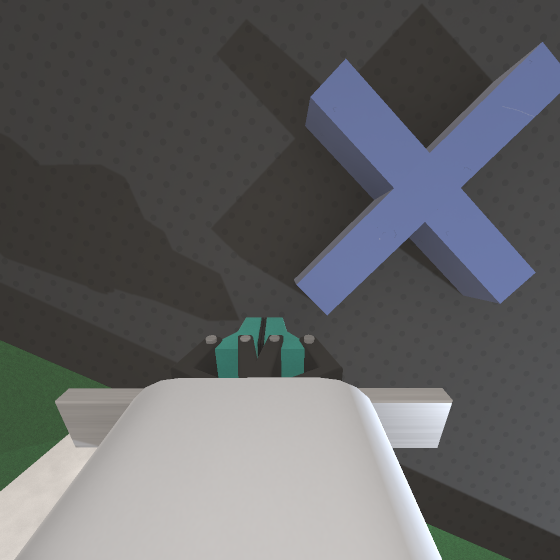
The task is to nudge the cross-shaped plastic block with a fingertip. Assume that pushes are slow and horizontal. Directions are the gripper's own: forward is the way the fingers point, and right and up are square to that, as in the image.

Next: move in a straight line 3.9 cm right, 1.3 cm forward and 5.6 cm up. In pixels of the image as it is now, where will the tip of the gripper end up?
(336, 230)

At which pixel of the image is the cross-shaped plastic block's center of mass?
(413, 194)

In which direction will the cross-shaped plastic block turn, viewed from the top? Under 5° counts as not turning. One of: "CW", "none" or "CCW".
CW

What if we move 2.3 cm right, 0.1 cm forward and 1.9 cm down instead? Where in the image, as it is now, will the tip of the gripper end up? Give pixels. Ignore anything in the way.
(304, 362)

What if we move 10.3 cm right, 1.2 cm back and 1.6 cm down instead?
(459, 373)

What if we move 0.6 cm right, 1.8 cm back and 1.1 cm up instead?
(274, 337)

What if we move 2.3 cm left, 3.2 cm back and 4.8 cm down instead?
(216, 454)

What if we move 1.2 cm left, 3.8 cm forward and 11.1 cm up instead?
(242, 124)
